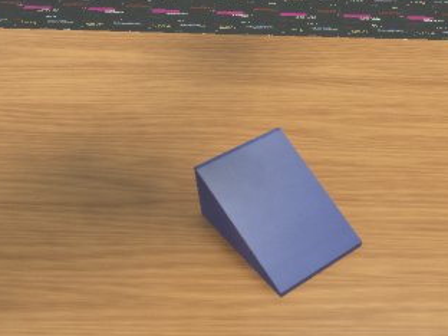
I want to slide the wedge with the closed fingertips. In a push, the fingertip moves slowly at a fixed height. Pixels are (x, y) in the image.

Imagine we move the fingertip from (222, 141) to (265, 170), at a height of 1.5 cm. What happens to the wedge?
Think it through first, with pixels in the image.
In the image, it goes mostly right.
The center of mass is at (268, 204). Projected to the push's height, it's at (268, 194).
The push's line passes above the center of mass.
Pushing right, above the center of mass, turns it clockwise.
Answer: It slides, and turns clockwise by about 20° (seen from above).
